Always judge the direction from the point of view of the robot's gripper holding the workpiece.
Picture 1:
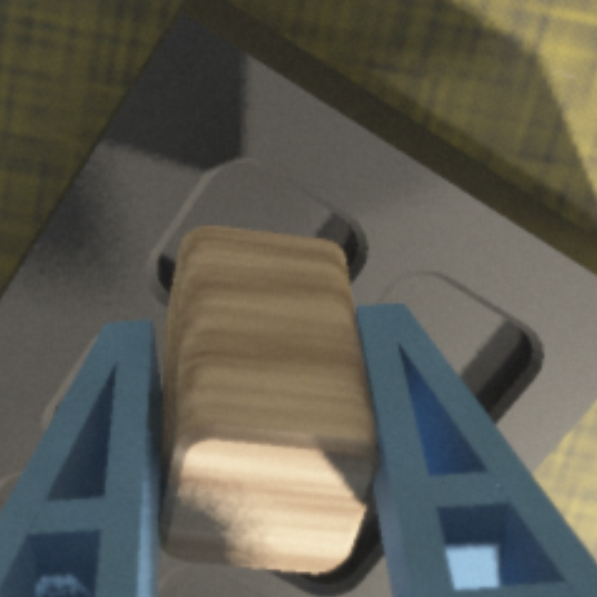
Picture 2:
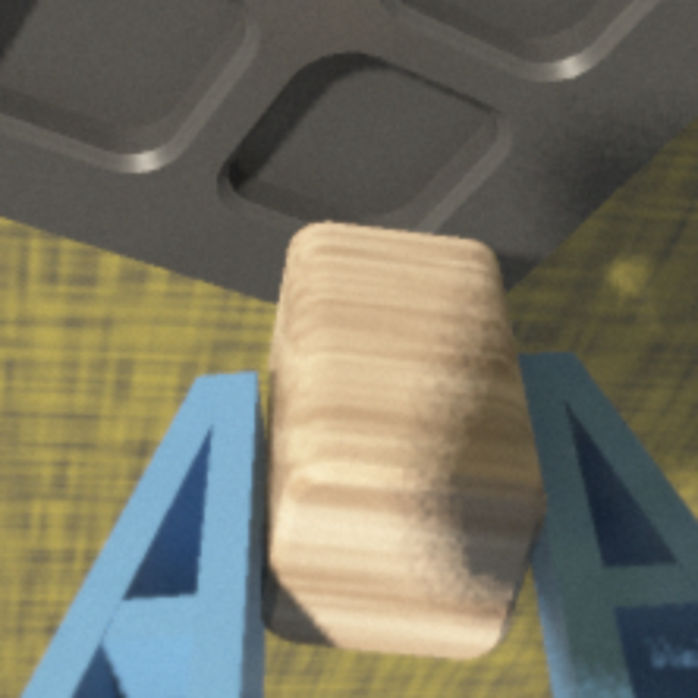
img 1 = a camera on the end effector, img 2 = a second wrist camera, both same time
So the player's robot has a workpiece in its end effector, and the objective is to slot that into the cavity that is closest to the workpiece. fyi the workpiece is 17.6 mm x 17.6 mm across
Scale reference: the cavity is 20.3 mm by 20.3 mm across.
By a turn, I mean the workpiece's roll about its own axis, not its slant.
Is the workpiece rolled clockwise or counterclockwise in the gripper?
Clockwise
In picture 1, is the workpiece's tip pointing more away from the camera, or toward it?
Away
